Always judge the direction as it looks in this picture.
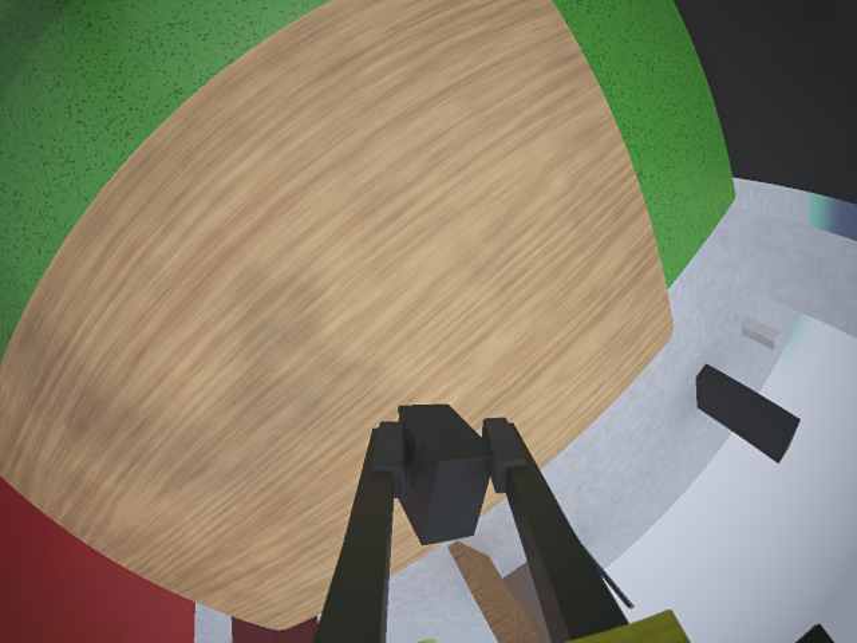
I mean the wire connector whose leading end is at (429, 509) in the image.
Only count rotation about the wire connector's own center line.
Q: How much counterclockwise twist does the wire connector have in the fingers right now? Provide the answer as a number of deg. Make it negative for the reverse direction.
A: 19
